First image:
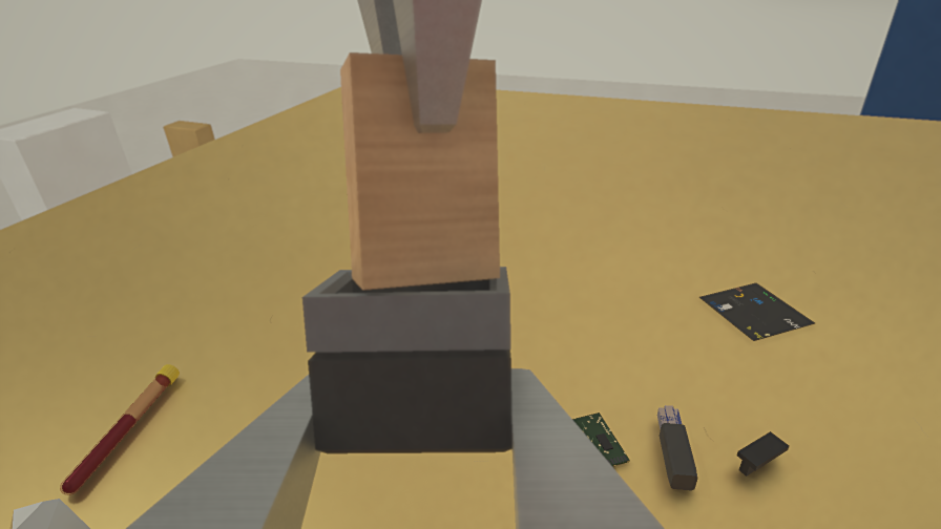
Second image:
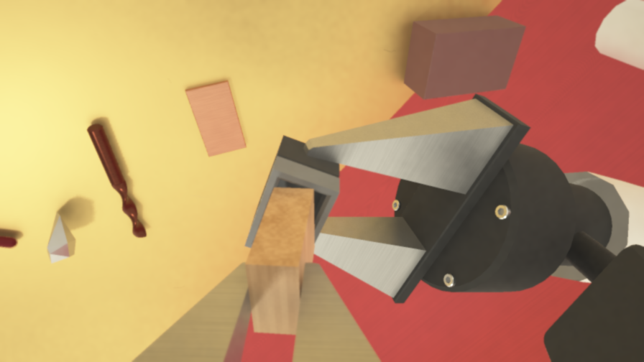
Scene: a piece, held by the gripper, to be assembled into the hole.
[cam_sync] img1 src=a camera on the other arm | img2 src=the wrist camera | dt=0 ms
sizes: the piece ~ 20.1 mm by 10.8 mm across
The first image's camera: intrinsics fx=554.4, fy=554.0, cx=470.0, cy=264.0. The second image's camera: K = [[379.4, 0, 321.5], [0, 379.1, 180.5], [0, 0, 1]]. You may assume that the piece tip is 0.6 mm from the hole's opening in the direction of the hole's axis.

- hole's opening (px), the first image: [414, 280]
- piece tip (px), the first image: [424, 278]
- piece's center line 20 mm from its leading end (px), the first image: [419, 142]
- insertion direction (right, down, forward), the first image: [0.03, 0.98, 0.18]
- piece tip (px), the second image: [295, 218]
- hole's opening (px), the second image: [289, 220]
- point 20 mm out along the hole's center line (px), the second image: [280, 269]
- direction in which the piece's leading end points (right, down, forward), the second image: [0.08, -0.49, 0.87]
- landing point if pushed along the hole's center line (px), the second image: [295, 217]
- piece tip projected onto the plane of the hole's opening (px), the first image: [424, 281]
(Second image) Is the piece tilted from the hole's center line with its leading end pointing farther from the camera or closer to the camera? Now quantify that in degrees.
0°
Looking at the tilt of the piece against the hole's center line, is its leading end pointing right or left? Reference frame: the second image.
right
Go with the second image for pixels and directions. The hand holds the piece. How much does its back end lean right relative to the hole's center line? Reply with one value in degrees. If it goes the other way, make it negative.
-3
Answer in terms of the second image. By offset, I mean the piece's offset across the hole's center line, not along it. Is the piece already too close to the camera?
Yes
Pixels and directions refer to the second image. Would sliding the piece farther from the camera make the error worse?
No
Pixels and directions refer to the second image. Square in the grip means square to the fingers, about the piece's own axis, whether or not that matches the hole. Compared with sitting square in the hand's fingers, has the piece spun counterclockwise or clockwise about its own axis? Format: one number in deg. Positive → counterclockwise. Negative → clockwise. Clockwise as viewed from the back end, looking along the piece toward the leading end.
0
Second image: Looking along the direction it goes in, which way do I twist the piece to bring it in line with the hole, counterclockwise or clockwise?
Twist it 22° clockwise.
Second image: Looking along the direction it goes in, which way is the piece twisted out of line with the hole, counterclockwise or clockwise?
It's twisted 22° counterclockwise out of line.
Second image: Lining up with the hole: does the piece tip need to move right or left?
left
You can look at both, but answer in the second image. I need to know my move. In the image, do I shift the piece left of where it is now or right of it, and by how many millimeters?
Left of it, 1.4 mm
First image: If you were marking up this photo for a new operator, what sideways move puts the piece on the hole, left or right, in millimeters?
Left, 1.5 mm
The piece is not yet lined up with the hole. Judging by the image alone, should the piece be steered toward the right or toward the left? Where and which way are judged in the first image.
Toward the left
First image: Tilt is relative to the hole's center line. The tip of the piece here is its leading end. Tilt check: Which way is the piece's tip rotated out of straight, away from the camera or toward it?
The tip is rotated 3° toward the camera.
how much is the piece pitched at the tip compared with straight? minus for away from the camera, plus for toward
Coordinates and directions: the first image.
+3°
